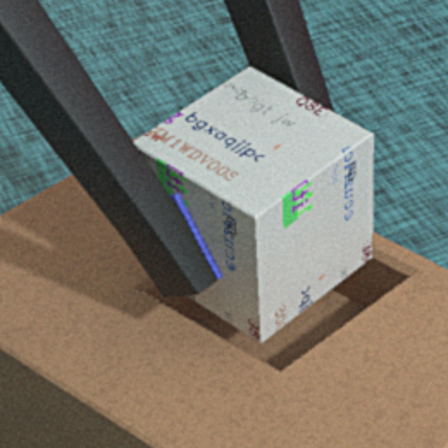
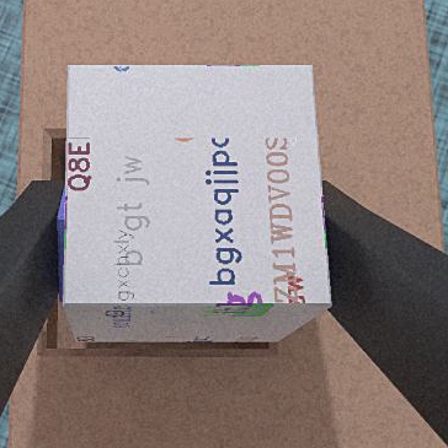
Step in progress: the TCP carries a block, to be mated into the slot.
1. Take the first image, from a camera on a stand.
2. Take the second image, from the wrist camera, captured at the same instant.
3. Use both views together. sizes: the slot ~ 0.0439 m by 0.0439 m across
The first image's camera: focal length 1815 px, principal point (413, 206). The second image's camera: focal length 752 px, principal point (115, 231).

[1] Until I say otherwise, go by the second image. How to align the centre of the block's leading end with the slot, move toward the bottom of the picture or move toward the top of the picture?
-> Up
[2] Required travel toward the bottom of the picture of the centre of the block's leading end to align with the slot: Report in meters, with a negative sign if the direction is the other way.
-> -0.0024
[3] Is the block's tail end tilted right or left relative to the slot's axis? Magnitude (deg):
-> Right, 3°
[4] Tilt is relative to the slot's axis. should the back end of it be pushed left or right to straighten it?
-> left
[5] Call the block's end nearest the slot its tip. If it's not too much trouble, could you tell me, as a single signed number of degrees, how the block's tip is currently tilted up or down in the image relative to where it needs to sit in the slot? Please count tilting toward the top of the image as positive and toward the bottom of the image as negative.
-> -5°
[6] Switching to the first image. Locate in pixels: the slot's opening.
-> (277, 278)
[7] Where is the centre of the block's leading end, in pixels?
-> (258, 263)
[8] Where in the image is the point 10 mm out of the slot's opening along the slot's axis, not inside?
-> (274, 244)
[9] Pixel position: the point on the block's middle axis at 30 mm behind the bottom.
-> (253, 163)
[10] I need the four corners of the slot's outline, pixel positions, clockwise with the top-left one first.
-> (143, 286), (274, 201), (409, 271), (279, 365)
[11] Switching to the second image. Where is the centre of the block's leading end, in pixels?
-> (174, 245)
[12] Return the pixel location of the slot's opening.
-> (156, 238)
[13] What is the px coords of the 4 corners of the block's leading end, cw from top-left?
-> (78, 155), (266, 155), (277, 342), (76, 342)
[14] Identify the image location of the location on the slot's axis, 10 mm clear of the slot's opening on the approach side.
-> (157, 228)
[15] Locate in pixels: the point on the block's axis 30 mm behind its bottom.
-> (189, 195)
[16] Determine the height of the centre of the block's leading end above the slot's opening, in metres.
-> 0.0054 m
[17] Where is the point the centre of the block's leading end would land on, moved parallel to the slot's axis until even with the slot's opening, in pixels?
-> (173, 250)
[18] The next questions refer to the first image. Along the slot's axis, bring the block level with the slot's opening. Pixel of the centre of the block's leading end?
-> (259, 281)
